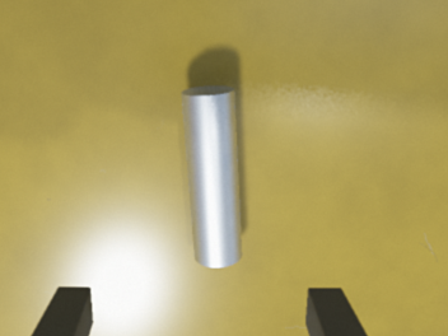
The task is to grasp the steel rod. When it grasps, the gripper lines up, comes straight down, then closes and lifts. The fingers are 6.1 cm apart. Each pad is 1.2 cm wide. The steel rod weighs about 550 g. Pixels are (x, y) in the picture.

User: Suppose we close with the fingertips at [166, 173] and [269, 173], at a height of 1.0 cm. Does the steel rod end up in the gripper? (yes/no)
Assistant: yes
